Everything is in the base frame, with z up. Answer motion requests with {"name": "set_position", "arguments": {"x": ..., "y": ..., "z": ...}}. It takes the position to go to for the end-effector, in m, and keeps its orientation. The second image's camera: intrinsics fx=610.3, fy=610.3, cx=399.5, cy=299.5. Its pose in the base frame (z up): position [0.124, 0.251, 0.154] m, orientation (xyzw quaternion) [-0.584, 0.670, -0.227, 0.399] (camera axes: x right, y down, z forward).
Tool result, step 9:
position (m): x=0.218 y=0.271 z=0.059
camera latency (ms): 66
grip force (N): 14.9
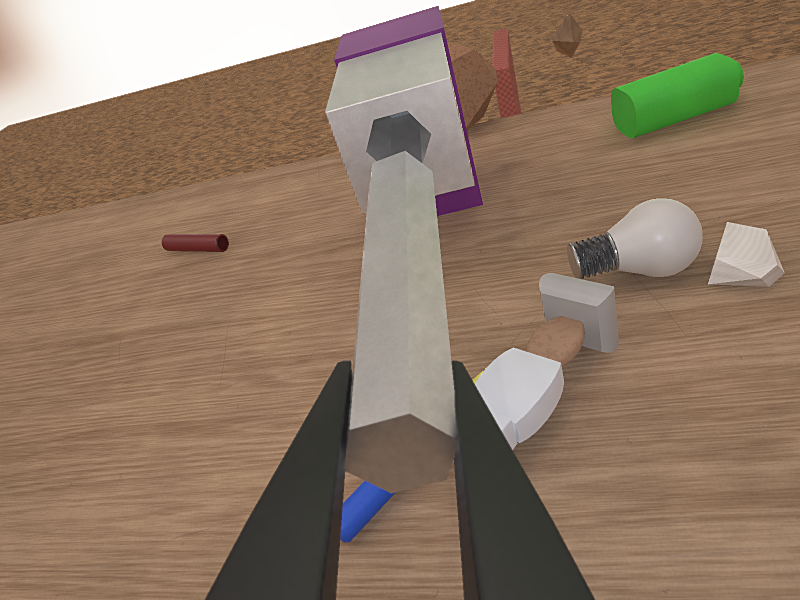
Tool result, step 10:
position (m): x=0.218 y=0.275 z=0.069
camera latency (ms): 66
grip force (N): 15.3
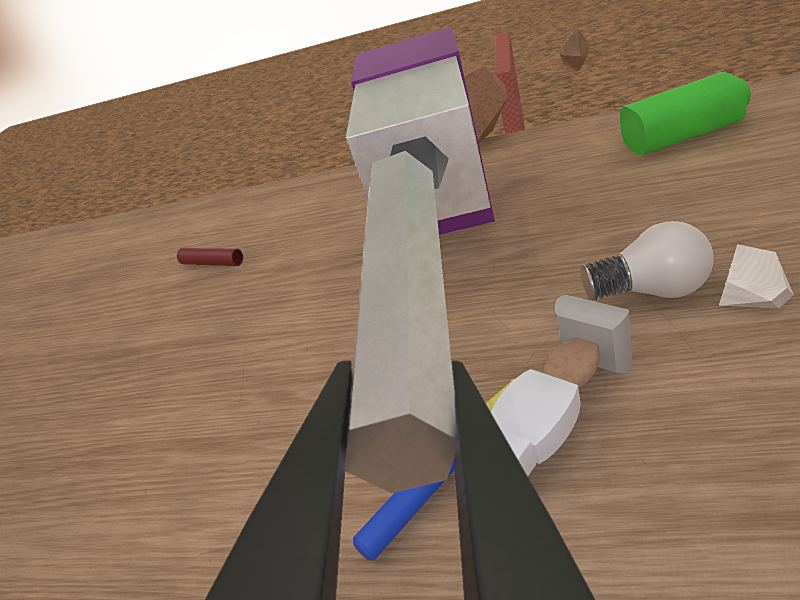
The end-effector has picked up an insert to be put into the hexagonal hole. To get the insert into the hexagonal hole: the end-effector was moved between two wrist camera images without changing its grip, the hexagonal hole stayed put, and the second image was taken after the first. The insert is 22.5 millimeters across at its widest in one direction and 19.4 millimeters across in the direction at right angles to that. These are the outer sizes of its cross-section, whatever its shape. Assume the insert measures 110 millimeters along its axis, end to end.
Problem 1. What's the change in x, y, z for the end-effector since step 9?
x=0.000 y=0.004 z=0.010
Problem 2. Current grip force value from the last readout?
15.3 N
